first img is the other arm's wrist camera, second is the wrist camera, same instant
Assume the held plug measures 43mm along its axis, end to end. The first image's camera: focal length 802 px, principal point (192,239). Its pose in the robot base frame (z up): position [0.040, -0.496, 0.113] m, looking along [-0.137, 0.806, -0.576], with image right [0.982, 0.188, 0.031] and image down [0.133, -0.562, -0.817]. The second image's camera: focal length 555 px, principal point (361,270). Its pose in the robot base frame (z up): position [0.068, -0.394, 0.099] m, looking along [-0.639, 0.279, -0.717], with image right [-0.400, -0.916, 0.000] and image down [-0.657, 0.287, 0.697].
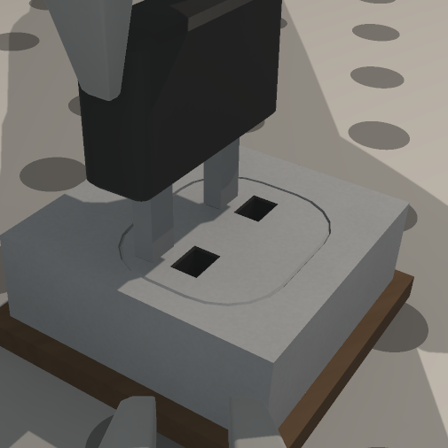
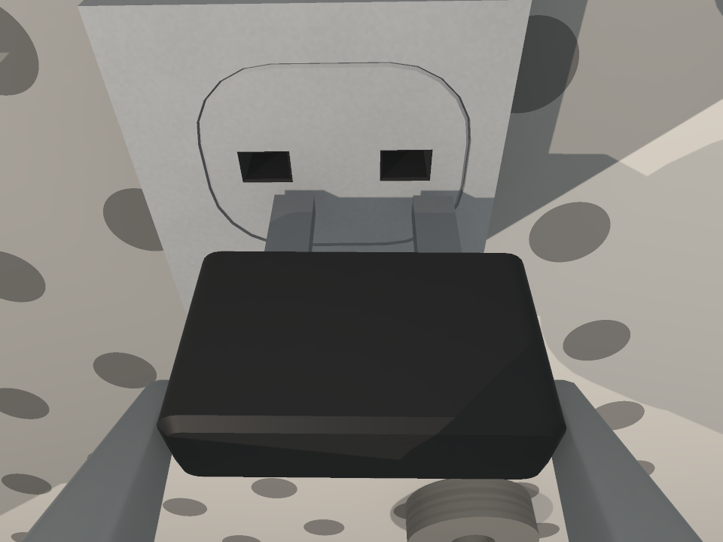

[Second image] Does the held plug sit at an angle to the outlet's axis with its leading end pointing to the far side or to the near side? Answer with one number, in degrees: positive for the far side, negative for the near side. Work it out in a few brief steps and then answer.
Leading end at (363,202)
30 mm back along its center line: (362,358)
If it were straight, that would be at (364,350)
The difference has a component of 7.5 px to the far side
At about 4.93 px/mm, that's 7.5 / 4.93 = 1.5 mm
Its rear end leans asin(1.5 / 30) = 3° that way, so its leading end points to the near side
Answer: -3

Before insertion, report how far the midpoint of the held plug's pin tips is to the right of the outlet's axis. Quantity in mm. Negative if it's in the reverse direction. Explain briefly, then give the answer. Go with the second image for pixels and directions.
Leading end at (363,202), outlet at (335,166)
Gap along the axis ≈ 1.7 mm
Pushed straight in, it lands at (363,196)
Its miss has a component of 28.7 px right
Scale that way ≈ 6.23 px/mm
Offset = 28.7 / 6.23 = 4.6 mm
Answer: 4.6

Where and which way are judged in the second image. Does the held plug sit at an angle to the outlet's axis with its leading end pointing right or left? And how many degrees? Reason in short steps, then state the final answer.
Leading end at (363,202)
30 mm back along its center line: (362,358)
If it were straight, that would be at (364,350)
The difference has a component of 1.7 px left
At about 8.04 px/mm, that's 1.7 / 8.04 = 0.2 mm
Its rear end leans asin(0.2 / 30) = 0° that way
Answer: 0 deg

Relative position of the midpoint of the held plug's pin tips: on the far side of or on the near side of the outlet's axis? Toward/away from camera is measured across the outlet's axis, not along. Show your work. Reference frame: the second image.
The second image: leading end at (363,202), outlet at (335,166)
The first image: leading end at (189,226), outlet at (227,233)
Let g be the gap along the axis, d the offset away from the second image's camera, and s the offset to the right in the second image
s ≈ 4.6 mm
In the second image it looks 5.5 mm out along the axis: 0.55 g + 0.83 d - 0.04 s = 5.5
In the first image it looks 0.9 mm out along the axis: 0.82 g + 0.3 d - 0.48 s = 0.9
Solving: g = 1.7 mm, d = 5.7 mm
Answer: Far side
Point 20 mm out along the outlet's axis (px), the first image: (233,140)
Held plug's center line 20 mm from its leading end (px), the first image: (188,130)
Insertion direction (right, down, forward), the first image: [-0.03, 0.82, 0.58]
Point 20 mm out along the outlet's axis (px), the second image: (330,252)
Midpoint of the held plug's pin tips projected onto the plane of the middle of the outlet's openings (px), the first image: (189,233)
